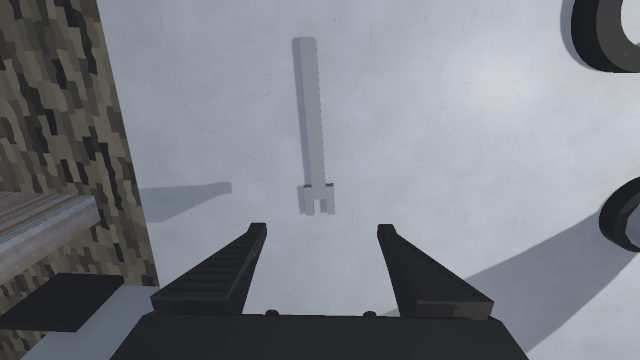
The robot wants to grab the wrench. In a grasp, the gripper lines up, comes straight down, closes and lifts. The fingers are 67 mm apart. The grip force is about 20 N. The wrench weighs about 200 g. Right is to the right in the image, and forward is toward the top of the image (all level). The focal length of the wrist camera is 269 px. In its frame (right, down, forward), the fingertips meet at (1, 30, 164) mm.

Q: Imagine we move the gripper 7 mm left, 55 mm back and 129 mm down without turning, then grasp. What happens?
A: It's held firmly, and lifts cleanly.

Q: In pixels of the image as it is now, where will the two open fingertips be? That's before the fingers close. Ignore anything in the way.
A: (286, 210) and (346, 211)

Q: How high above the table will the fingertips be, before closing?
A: 3 mm

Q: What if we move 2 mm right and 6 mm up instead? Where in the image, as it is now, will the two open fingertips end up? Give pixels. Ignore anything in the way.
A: (267, 234) and (381, 235)

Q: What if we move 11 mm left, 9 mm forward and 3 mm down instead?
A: (248, 212) and (359, 214)

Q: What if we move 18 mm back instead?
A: (269, 253) and (374, 254)

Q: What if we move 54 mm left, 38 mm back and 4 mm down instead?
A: (192, 273) and (290, 275)

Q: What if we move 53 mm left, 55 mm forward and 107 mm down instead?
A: (227, 112) and (301, 113)

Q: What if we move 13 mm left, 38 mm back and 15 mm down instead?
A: (256, 263) and (350, 265)

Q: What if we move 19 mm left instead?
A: (235, 228) and (345, 230)
